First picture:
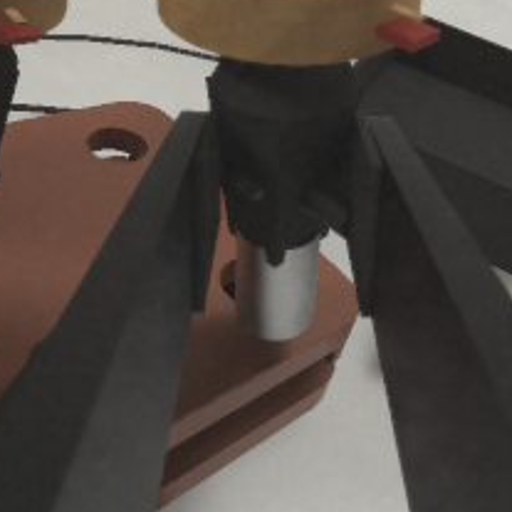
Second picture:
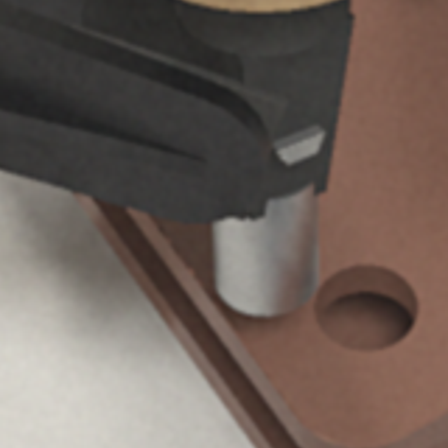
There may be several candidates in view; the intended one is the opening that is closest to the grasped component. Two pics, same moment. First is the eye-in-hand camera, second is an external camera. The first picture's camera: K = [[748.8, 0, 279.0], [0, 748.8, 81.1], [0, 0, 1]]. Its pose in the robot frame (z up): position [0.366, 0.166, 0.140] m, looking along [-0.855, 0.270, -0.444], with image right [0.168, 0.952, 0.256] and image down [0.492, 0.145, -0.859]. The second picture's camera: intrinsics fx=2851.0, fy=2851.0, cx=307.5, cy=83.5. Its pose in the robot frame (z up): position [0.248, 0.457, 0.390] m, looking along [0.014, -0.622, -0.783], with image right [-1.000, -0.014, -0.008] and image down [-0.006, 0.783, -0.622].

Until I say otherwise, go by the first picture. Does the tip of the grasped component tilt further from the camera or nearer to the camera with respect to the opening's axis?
Further
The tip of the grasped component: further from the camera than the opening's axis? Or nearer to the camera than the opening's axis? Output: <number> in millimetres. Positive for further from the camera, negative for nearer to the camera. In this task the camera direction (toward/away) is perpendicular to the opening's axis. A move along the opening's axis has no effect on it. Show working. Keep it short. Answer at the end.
The first picture: tip at [274, 310], opening at [254, 282]
The second picture: tip at [267, 281], opening at [366, 307]
Let g be the gap along the axis, d the offset away from the first picture's camera, and s the offset to the right in the first picture
s ≈ 5.9 mm
In the first picture it looks -3.8 mm out along the axis: 0.75 g + 0.66 d - 0.02 s = -3.8
In the second picture it looks -15.0 mm across the axis (right is positive): 0.93 d - 0.37 s = -15.0
Solving: g = 7.2 mm, d = -13.8 mm
So: -13.8
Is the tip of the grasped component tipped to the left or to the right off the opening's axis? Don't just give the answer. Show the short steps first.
Tip at [274, 310]
50 mm back along its center line: [284, 95]
If it were straight, that would be at [349, 98]
The difference has a component of 62.3 px to the left
At about 5.94 px/mm, that's 62.3 / 5.94 = 10.5 mm
Its rear end leans asin(10.5 / 50) = 12° that way, so its tip points to the right
So: Right
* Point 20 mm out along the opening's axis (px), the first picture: [277, 212]
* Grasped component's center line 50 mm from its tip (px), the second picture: [263, 18]
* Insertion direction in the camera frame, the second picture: [0.01, 0.62, 0.78]
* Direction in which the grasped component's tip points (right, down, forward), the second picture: [0.00, 0.78, 0.62]
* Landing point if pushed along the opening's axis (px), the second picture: [268, 308]
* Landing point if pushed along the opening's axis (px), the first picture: [266, 336]
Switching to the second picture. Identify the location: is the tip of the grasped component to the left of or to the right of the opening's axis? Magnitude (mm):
Left, 15.0 mm
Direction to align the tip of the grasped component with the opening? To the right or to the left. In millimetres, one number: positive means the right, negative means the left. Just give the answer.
15.0
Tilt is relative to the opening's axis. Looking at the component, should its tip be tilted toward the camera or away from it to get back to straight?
away
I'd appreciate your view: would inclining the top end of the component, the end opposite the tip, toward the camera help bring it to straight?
Yes
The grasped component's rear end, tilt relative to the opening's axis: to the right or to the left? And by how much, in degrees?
0°
